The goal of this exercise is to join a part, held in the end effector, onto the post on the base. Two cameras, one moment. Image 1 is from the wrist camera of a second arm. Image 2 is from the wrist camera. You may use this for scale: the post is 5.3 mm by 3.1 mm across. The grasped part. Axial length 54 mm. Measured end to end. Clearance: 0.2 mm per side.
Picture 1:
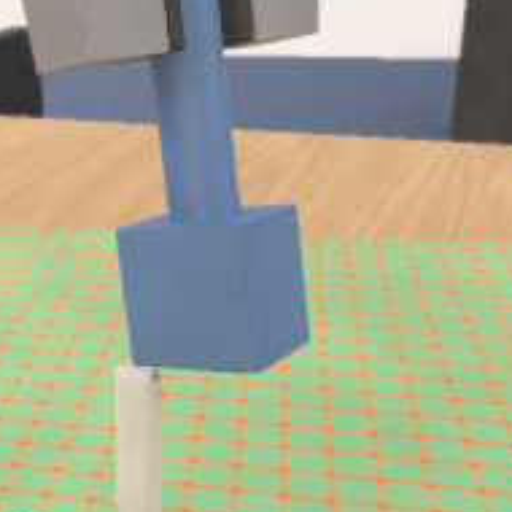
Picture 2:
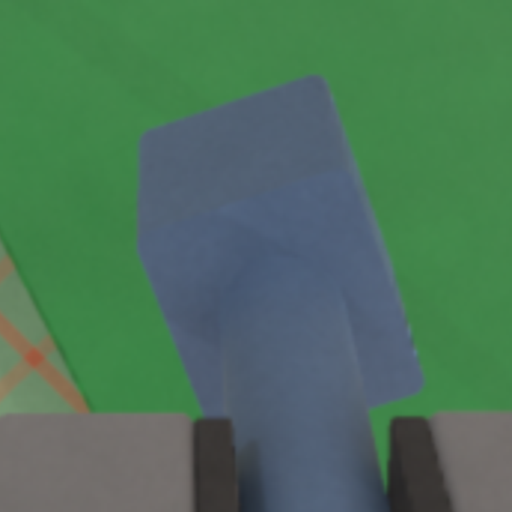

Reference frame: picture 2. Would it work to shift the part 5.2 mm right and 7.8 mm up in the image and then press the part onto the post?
No. That move goes the wrong way. Tilt the part's rear end 2 deg right and 13 deg up in the image, pivoting on its leading end. Turn it 7 deg counterclockwise, as seen from its rear end. Shift the part 5.2 mm right and 7.8 mm down in the image. Then slide it straight on.

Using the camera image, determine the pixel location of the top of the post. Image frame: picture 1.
(137, 367)

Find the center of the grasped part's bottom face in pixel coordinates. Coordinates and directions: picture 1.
(220, 353)

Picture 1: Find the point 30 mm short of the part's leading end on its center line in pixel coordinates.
(188, 76)

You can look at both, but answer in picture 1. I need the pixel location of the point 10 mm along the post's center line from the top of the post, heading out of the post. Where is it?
(137, 287)

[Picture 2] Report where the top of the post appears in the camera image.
(336, 304)

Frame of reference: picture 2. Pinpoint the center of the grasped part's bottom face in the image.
(266, 201)

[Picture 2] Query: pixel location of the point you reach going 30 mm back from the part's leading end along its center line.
(303, 464)

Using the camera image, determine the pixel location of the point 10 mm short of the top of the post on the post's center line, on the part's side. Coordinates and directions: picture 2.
(358, 346)

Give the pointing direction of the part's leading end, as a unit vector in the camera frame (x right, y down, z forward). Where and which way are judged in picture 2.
[-0.01, -0.30, 0.95]

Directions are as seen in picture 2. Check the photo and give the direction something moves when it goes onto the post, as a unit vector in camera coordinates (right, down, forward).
[-0.04, -0.07, 1.00]

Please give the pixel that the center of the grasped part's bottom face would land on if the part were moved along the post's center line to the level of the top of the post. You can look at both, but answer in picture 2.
(261, 191)

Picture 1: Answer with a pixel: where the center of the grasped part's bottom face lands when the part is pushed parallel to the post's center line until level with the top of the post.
(220, 381)

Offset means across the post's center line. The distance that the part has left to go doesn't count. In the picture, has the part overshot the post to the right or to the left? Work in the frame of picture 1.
It has overshot to the right.

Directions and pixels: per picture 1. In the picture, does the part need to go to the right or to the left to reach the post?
It needs to go to the left.
